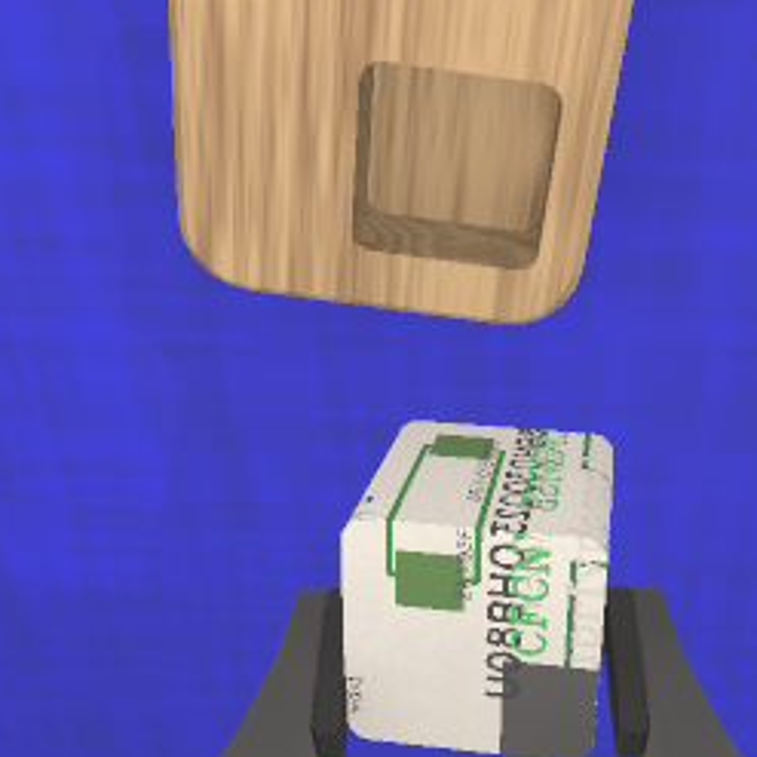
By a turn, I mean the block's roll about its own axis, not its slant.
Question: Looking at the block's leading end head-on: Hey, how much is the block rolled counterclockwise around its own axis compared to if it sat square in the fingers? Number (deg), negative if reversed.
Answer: 2
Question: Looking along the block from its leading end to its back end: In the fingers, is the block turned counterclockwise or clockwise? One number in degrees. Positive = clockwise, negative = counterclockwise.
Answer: -2
